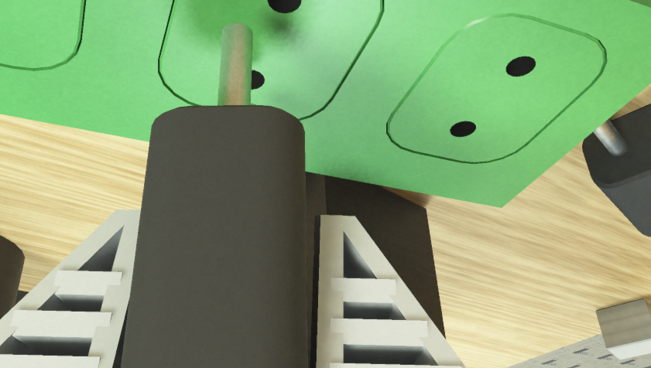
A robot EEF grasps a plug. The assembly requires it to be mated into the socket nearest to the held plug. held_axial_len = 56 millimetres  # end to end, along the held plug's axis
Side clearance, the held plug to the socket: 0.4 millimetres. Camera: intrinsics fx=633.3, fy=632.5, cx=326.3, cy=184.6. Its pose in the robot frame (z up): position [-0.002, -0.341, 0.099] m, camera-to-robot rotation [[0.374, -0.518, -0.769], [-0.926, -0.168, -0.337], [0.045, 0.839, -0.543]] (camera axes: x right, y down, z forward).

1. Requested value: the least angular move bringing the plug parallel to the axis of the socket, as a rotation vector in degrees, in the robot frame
[-1, 4, 0]
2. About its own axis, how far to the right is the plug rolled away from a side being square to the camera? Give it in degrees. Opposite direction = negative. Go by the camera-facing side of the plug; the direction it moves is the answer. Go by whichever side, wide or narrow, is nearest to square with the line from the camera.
-7
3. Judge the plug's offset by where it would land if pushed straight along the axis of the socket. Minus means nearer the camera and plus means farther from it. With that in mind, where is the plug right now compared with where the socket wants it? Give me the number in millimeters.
-1.3 mm
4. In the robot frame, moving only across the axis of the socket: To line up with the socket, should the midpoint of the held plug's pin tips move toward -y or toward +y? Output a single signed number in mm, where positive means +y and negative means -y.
-3.6
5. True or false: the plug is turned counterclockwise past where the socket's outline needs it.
True
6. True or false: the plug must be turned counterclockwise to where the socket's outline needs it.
False
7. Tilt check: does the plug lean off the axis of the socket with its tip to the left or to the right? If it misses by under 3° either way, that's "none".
none
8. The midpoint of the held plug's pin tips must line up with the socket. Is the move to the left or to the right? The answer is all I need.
right
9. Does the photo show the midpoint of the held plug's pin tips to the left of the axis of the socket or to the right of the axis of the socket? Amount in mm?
3.4 mm left
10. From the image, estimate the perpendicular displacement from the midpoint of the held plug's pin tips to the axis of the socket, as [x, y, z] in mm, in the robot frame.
[-0.4, -3.6, 0.0]
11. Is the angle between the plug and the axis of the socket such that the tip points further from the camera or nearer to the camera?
nearer
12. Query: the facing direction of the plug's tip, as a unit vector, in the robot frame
[0.07, 0.01, -1.00]
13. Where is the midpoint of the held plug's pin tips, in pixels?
[244, 73]
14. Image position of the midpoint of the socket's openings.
[266, 42]
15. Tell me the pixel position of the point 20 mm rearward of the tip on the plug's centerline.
[239, 185]
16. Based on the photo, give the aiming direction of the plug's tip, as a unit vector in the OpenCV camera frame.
[-0.03, -0.88, 0.48]
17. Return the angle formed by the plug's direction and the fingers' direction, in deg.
3
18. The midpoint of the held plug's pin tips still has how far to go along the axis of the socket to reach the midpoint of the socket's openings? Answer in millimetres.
8.2 mm
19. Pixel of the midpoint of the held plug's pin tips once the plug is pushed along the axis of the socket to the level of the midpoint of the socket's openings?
[245, 35]
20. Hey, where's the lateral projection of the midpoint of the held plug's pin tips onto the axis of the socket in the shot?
[265, 79]
